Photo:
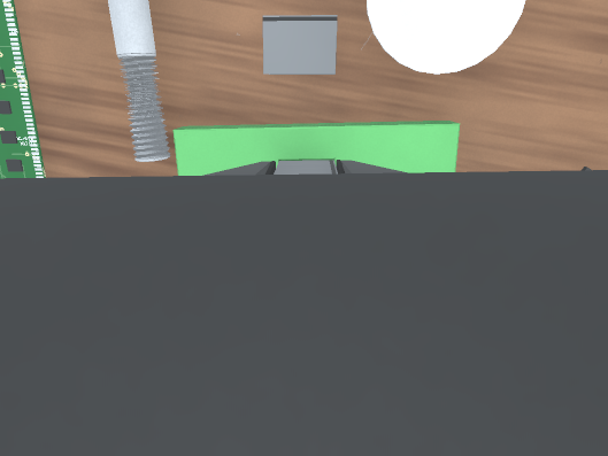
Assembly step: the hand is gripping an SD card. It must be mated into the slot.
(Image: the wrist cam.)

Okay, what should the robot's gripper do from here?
It's lined up and straight, so guide it straight in.
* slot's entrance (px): (306, 162)
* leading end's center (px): (306, 162)
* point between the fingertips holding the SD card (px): (306, 174)
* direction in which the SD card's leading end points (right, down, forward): [0.06, -0.28, 0.96]
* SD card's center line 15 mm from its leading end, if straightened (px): (306, 170)
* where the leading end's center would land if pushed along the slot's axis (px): (306, 162)
